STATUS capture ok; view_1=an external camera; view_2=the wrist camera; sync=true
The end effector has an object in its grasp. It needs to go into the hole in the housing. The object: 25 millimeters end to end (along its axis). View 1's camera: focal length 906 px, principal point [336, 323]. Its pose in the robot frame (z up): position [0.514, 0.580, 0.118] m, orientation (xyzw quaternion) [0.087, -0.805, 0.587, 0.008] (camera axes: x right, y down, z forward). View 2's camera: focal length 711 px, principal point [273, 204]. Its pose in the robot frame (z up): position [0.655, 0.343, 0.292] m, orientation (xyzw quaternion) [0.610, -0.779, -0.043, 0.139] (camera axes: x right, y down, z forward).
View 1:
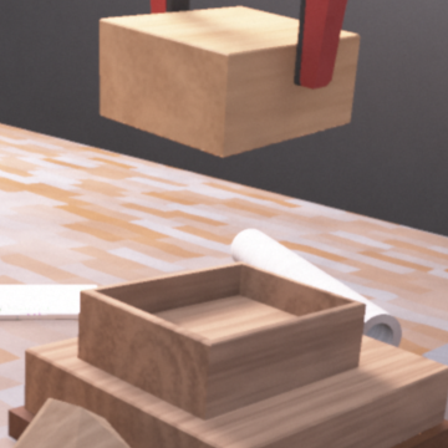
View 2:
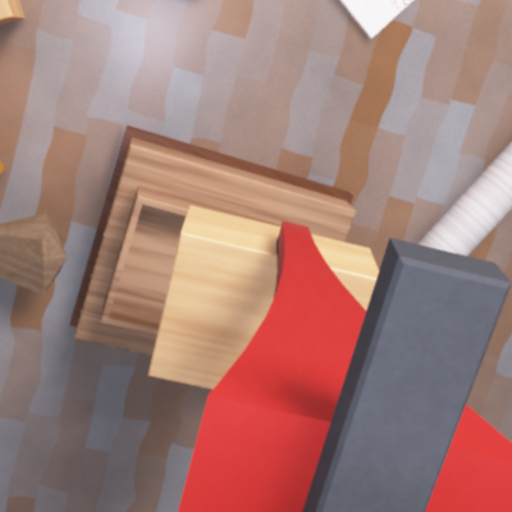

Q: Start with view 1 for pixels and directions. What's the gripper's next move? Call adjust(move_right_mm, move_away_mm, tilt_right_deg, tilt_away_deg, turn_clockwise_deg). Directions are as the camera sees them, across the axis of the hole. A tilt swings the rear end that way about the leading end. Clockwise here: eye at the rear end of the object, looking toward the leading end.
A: adjust(3.4, -19.9, 1, 9, 4)
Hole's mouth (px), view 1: [228, 296]
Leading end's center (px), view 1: [230, 119]
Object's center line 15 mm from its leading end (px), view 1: [233, 64]
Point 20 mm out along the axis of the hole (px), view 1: [234, 224]
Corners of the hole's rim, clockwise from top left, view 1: [93, 290], [241, 263], [354, 302], [211, 339]
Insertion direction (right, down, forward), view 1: [-0.12, 0.94, 0.31]
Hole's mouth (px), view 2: [200, 281]
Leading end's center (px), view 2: [263, 292]
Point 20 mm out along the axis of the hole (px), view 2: [204, 301]
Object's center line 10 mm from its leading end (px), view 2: [262, 306]
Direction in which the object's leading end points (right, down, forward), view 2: [-0.01, -0.29, 0.96]
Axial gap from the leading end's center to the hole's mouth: 45 mm
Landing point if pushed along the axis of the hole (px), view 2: [244, 248]
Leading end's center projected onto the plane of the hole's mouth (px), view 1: [218, 275]
